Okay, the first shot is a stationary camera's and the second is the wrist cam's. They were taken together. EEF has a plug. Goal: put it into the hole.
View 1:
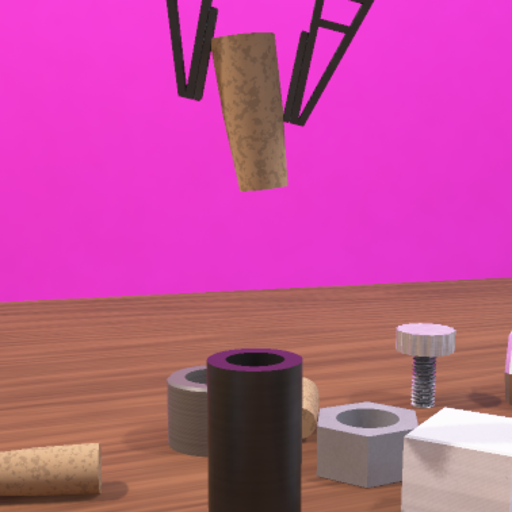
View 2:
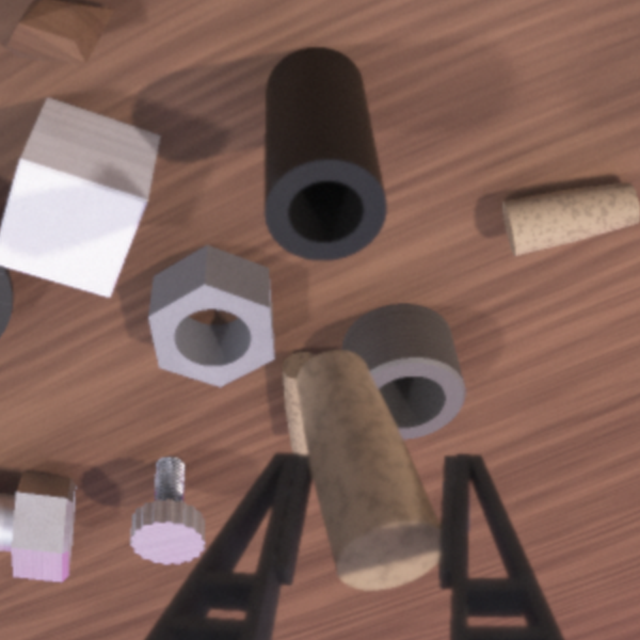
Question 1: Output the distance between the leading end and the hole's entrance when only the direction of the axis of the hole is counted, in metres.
0.0417
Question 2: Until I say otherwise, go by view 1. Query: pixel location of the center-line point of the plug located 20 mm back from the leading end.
(251, 102)
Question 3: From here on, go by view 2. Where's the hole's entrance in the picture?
(326, 212)
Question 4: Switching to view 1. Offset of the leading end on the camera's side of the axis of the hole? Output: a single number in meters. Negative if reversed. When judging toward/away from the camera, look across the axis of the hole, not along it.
-0.0022
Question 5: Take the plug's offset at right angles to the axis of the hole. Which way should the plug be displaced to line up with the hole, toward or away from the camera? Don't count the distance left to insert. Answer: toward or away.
toward
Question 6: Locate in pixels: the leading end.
(263, 188)
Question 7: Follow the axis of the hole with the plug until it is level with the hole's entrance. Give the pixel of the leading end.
(263, 357)
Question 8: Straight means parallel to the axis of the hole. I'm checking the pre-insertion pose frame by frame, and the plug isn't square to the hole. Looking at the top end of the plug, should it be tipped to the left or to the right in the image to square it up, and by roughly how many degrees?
To the right, about 8°
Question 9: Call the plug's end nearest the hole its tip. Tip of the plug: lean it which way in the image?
Left
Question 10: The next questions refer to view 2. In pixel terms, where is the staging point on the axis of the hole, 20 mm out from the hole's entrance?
(333, 278)
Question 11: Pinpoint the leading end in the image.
(332, 378)
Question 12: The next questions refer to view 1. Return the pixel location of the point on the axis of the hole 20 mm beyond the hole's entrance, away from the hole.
(255, 279)
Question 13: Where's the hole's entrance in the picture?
(255, 359)
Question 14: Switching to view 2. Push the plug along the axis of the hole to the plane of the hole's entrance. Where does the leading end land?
(316, 223)
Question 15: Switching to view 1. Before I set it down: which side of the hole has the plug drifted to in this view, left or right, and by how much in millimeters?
Right, 2.0 millimeters
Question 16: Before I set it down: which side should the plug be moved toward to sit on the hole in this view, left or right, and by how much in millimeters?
Left, 2.0 millimeters
